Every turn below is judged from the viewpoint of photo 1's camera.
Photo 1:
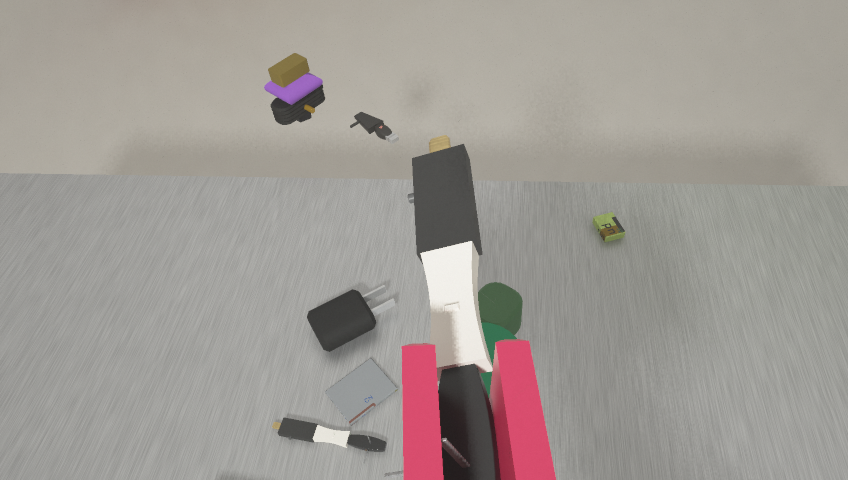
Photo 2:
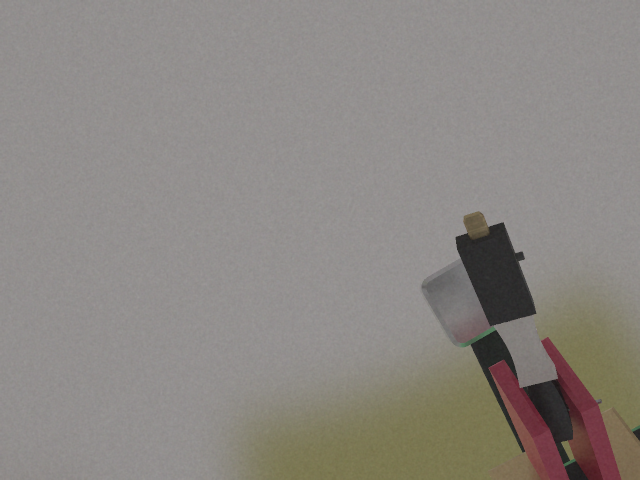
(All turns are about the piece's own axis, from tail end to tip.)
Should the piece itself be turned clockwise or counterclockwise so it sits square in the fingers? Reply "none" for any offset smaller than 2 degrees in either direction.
clockwise
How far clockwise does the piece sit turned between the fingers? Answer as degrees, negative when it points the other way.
-17.6
